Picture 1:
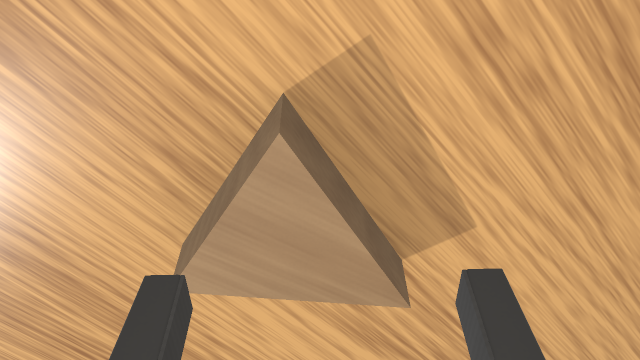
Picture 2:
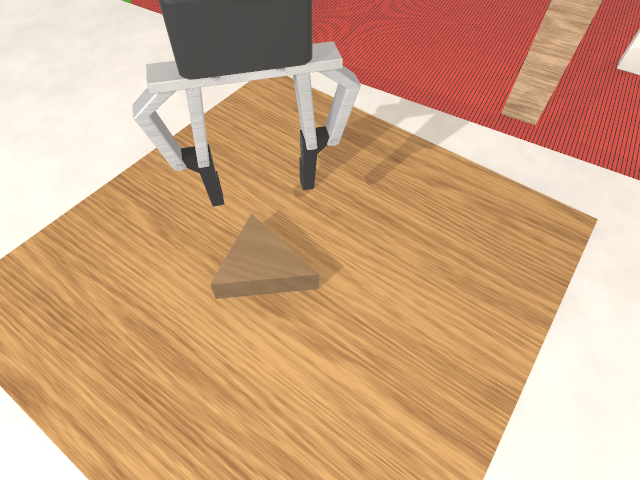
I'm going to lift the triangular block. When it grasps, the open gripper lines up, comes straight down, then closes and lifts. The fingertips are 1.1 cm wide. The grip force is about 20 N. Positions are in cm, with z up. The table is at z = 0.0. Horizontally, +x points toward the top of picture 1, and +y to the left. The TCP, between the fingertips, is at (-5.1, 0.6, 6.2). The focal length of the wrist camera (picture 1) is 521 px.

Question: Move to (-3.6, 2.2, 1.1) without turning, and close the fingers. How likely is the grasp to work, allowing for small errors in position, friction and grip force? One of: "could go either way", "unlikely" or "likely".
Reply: could go either way
